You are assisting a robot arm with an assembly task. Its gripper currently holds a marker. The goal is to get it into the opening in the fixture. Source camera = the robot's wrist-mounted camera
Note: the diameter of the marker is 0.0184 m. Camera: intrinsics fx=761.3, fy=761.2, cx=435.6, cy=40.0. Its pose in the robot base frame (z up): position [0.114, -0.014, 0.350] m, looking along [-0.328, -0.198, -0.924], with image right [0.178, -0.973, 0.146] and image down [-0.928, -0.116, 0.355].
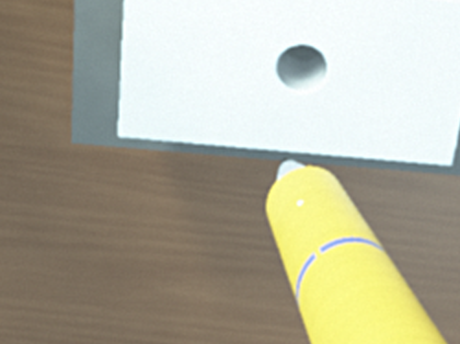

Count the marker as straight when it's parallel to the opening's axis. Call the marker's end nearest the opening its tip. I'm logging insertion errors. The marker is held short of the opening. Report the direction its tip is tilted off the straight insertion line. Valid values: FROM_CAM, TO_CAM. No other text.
FROM_CAM

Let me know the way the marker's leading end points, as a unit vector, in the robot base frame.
[-0.24, 0.15, -0.96]

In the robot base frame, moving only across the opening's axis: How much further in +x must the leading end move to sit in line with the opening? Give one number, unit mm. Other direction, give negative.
-3

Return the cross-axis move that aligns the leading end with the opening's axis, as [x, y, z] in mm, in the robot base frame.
[-2.7, -3.9, 0.0]

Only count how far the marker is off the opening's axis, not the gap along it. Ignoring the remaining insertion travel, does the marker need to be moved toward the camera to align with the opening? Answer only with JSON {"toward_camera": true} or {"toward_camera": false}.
{"toward_camera": false}

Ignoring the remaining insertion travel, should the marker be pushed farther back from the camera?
Yes.
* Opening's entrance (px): (301, 69)
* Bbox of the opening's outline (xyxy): [275, 45, 327, 92]
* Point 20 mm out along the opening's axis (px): (300, 91)
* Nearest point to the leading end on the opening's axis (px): (297, 170)
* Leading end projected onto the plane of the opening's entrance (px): (292, 61)
